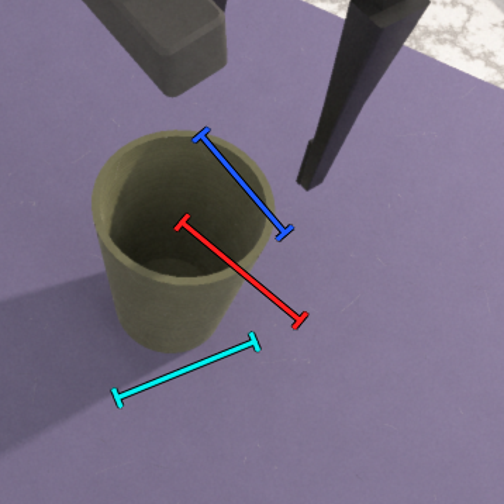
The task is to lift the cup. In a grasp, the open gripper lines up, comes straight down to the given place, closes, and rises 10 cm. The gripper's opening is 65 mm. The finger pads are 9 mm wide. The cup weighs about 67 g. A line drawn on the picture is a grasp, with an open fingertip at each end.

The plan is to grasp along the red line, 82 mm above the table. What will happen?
It's held firmly, and lifts cleanly.
